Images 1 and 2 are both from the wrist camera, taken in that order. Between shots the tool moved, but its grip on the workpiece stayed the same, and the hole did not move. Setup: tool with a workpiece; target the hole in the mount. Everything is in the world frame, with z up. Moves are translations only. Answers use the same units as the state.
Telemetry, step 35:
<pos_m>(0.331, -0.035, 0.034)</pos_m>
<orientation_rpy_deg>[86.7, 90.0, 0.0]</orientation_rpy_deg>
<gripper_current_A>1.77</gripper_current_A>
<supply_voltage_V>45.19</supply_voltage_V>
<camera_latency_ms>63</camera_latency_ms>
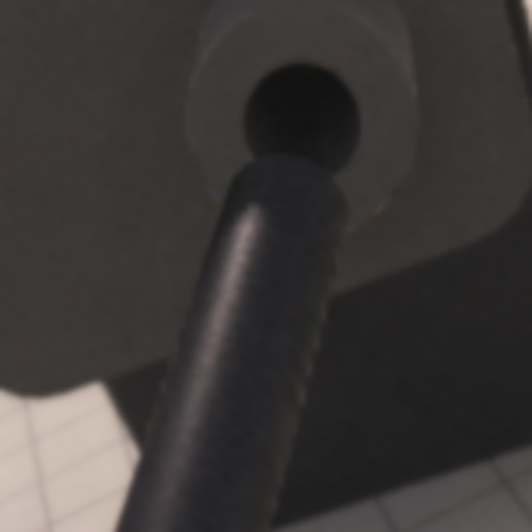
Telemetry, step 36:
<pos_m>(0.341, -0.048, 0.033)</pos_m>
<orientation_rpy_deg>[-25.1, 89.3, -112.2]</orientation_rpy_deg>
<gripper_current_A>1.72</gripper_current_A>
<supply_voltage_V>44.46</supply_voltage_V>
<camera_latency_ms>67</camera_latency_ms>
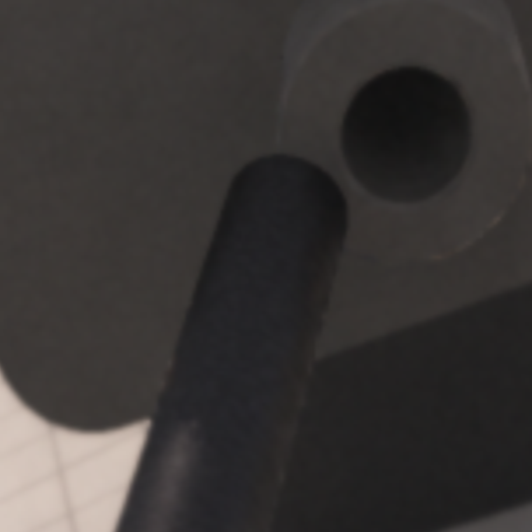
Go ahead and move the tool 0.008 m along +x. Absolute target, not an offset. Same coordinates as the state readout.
(0.349, -0.048, 0.033)
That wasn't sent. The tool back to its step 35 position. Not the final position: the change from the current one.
(-0.010, 0.013, 0.001)
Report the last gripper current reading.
1.72 A
